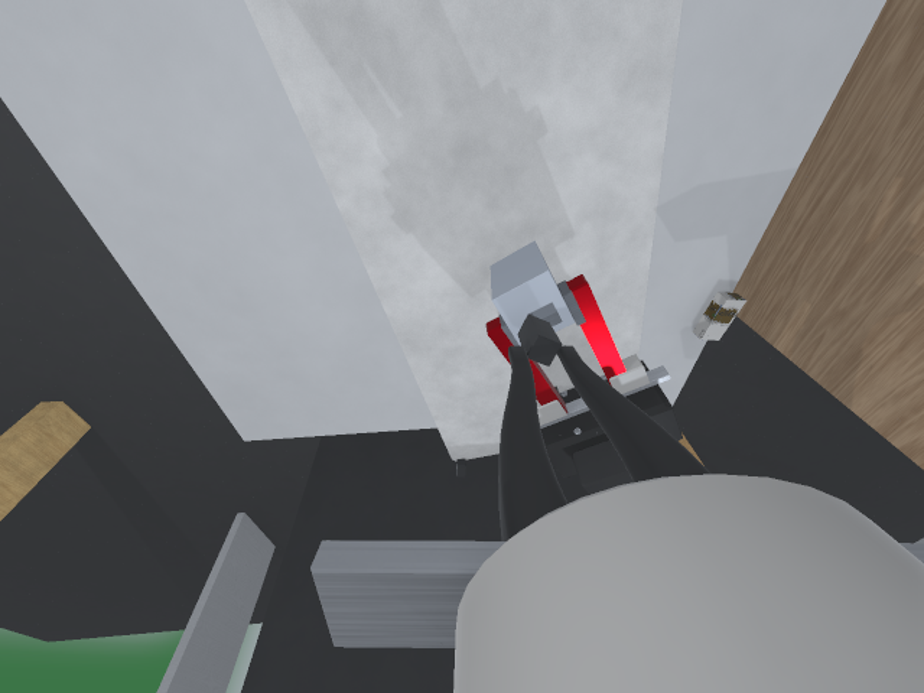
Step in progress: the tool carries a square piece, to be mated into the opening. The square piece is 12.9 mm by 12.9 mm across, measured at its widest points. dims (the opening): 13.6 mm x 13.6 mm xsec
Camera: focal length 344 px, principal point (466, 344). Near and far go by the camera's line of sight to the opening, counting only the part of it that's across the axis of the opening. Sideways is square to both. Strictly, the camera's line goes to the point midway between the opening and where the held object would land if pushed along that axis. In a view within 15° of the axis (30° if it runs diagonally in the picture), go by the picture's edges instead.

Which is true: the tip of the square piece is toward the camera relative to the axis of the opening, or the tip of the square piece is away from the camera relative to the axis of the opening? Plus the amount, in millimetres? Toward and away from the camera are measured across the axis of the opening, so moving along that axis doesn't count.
Away, 3.4 mm
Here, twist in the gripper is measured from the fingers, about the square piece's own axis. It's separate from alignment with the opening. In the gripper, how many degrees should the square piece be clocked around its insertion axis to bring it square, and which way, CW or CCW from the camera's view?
23° CCW
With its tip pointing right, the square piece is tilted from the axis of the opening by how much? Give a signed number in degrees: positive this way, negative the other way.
-4
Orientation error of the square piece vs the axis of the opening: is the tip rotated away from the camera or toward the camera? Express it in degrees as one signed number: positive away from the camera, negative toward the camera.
6
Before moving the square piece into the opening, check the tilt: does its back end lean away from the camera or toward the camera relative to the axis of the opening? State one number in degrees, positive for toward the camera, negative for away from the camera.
6
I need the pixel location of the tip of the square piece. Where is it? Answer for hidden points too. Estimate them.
(533, 327)
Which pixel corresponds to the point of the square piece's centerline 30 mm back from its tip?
(543, 351)
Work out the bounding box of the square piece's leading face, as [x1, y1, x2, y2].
[518, 314, 547, 340]
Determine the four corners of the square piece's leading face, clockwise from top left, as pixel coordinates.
(528, 314), (547, 322), (537, 340), (518, 333)
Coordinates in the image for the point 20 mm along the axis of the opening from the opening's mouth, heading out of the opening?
(552, 336)
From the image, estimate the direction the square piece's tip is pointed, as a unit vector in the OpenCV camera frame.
[0.01, -0.41, 0.91]
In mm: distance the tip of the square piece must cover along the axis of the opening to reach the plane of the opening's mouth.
1.0 mm
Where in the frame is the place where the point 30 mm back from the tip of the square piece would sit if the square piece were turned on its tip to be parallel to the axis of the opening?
(540, 358)
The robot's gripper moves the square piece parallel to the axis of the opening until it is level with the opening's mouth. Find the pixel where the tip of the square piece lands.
(532, 327)
